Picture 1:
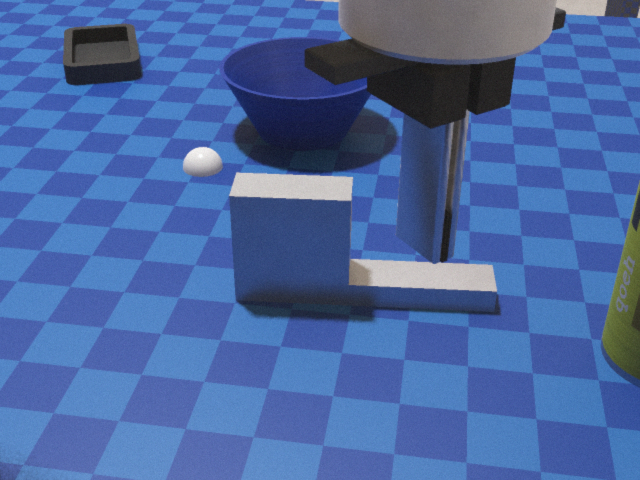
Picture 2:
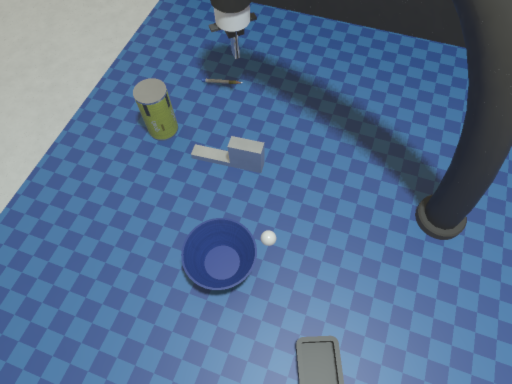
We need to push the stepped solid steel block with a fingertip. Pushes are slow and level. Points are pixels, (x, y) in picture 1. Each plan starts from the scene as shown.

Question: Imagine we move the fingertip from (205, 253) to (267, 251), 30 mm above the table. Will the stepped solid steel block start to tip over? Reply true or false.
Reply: false

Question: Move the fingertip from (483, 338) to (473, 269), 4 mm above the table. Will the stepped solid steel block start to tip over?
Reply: No

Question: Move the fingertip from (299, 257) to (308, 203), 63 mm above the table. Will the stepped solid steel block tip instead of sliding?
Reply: Yes.

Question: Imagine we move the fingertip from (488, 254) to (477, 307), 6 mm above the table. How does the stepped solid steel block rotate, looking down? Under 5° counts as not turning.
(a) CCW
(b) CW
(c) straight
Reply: b

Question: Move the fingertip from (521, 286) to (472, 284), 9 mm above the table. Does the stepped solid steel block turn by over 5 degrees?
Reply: No

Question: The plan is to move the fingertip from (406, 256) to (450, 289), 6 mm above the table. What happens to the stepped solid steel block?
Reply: It slides, and turns clockwise by about 15° (seen from above).

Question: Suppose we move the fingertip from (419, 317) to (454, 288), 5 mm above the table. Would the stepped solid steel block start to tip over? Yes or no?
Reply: No
